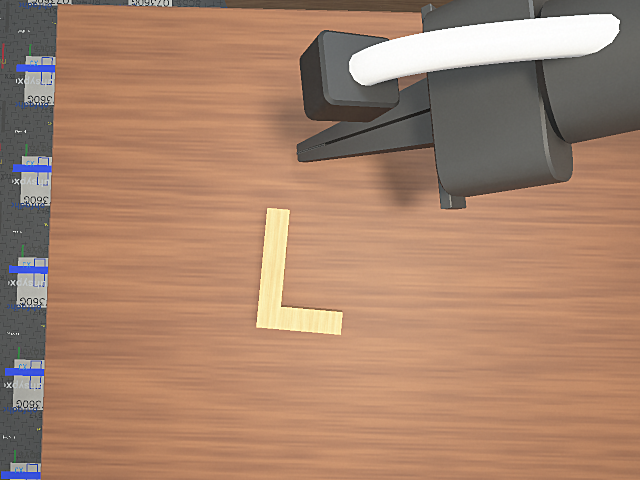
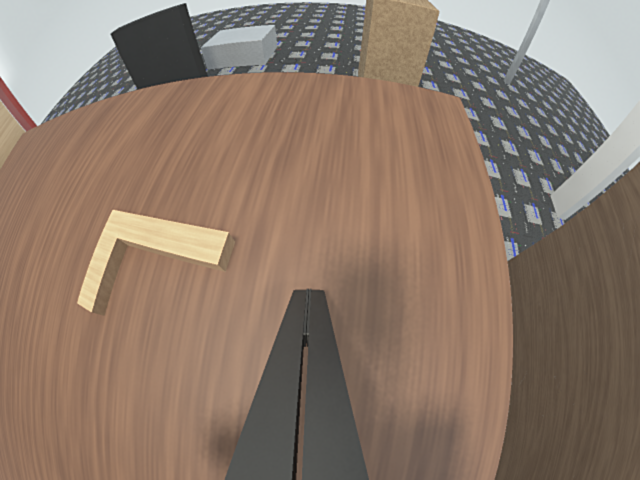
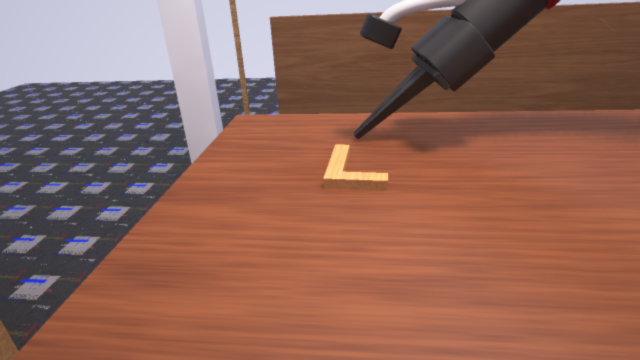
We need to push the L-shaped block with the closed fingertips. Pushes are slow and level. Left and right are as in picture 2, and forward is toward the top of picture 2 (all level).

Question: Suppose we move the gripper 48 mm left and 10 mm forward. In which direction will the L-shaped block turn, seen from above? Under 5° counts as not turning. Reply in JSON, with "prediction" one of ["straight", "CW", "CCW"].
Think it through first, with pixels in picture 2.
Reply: The push goes from [309, 294] to [203, 268].
In picture 2, it goes mostly left.
The center of mass is at [137, 250].
The push's line passes through the center of mass.
Pushing left, through the center of mass, slides it with almost no turn.
Answer: {"prediction": "straight"}

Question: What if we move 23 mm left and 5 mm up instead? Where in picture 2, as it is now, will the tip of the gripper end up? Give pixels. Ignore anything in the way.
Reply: [249, 290]

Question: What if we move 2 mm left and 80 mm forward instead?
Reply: [309, 147]
